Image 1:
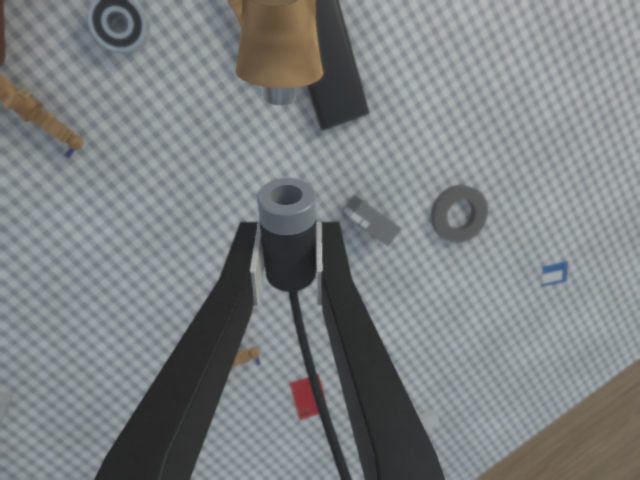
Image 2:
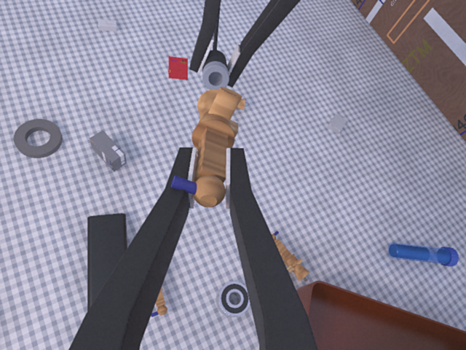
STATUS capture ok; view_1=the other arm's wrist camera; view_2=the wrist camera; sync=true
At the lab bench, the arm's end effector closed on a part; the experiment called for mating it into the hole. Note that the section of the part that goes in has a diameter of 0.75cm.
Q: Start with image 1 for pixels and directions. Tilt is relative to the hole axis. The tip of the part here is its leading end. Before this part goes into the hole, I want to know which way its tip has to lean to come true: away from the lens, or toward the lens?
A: Away from the lens
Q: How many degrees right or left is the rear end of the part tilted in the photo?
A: 3° right.
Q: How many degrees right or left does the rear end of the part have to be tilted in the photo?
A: 3° left.
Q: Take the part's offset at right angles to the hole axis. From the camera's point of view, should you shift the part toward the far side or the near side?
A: The near side
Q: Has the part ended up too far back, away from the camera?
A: Yes
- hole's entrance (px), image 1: (286, 194)
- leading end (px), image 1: (279, 98)
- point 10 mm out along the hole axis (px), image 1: (284, 161)
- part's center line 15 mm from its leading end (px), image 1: (279, 25)
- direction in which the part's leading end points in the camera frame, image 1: [-0.05, 0.76, 0.65]
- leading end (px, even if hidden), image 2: (216, 100)
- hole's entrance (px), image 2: (215, 78)
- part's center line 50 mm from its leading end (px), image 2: (211, 159)
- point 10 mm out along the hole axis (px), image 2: (216, 85)
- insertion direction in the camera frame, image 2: [-0.07, -0.60, 0.80]
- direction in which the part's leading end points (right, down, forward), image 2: [0.00, -0.63, 0.78]
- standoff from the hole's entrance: 25 mm
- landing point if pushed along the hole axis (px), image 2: (215, 82)
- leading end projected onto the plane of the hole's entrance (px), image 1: (285, 189)
